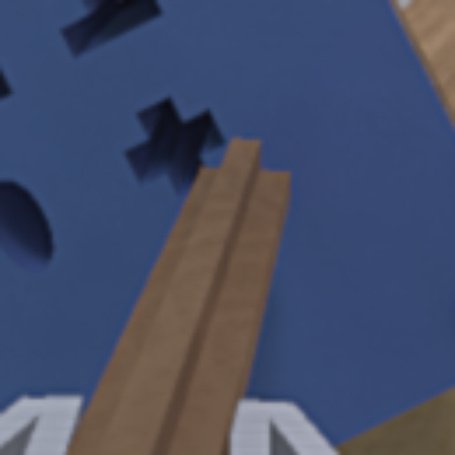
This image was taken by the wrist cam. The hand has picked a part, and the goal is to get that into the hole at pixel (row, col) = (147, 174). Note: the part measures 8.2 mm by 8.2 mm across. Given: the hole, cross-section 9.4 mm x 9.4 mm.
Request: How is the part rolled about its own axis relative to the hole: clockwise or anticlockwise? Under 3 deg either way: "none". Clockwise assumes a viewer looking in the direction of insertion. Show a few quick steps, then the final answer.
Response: Across its leading end, its midline runs from (201, 181) to (290, 186)
Matched to the hole, that would run from (206, 202) to (285, 164)
So it's rolled about 28° clockwise
So: Clockwise
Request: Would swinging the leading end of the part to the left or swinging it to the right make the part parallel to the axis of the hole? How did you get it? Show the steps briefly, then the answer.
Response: Leading end at (245, 183)
30 mm back along its center line: (188, 347)
If it were straight, that would be at (223, 330)
The difference has a component of 29.8 px to the left
At about 15.26 px/mm, that's 29.8 / 15.26 = 2.0 mm
Its back end leans asin(2.0 / 30) = 4° that way, so its leading end points to the right
So: Left
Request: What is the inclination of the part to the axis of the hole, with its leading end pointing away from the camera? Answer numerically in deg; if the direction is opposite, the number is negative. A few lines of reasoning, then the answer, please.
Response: Leading end at (245, 183)
30 mm back along its center line: (188, 347)
If it were straight, that would be at (223, 330)
The difference has a component of 26.9 px further from the camera
At about 15.28 px/mm, that's 26.9 / 15.28 = 1.8 mm
Its back end leans asin(1.8 / 30) = 3° that way, so its leading end points nearer to the camera
So: -3
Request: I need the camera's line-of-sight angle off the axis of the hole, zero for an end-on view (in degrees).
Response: 17
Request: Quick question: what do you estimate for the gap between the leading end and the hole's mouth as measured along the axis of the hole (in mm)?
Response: 5.0
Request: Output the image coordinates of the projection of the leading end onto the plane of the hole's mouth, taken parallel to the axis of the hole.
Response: (248, 166)
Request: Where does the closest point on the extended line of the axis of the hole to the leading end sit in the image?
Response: (168, 163)
